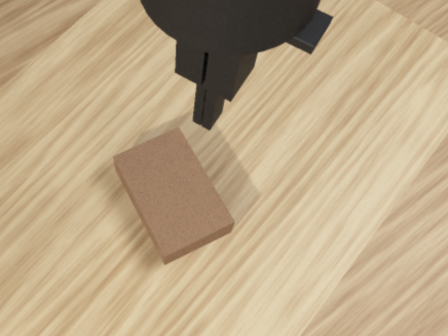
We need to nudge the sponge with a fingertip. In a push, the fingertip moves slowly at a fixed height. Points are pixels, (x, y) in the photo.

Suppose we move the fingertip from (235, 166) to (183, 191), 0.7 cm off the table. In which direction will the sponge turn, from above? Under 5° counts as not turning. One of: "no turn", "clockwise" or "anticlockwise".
no turn
